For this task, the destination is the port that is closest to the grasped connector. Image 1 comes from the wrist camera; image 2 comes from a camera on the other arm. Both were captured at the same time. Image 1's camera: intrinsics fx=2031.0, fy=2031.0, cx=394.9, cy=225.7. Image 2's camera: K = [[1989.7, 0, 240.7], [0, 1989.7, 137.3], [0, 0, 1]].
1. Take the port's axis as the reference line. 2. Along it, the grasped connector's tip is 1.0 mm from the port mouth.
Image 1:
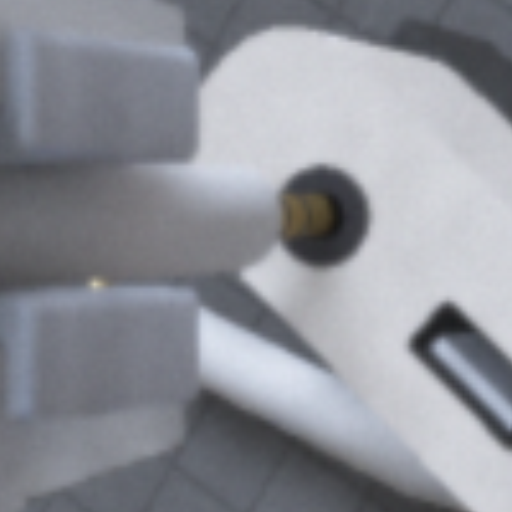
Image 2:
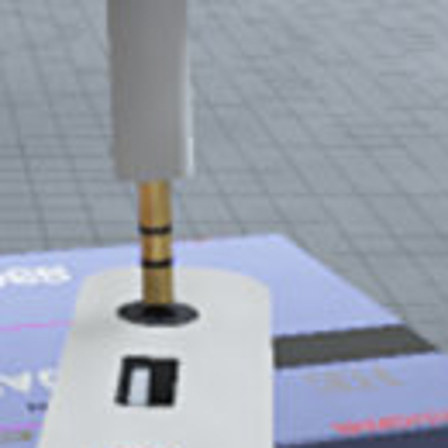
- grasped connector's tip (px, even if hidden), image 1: (316, 215)
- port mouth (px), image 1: (321, 216)
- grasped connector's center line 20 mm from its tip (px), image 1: (196, 219)
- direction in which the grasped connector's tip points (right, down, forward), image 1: [0.42, -0.02, 0.91]
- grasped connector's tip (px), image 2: (158, 303)
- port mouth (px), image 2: (157, 313)
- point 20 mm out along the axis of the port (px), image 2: (165, 128)
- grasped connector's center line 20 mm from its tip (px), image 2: (151, 116)
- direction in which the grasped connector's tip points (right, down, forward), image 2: [0.03, 0.98, 0.20]
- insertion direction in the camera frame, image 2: [-0.05, 0.97, 0.25]
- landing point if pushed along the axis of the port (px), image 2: (158, 312)
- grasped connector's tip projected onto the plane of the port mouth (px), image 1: (320, 215)
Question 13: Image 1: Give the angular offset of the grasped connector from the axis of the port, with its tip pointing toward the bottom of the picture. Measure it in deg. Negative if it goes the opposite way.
-1.4
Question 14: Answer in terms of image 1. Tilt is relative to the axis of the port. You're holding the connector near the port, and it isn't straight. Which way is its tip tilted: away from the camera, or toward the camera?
toward
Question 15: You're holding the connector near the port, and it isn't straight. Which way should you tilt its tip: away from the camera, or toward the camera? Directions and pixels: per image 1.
away
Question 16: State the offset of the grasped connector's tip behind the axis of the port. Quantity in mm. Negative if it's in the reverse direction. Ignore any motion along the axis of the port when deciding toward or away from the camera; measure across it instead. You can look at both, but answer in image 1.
+0.1
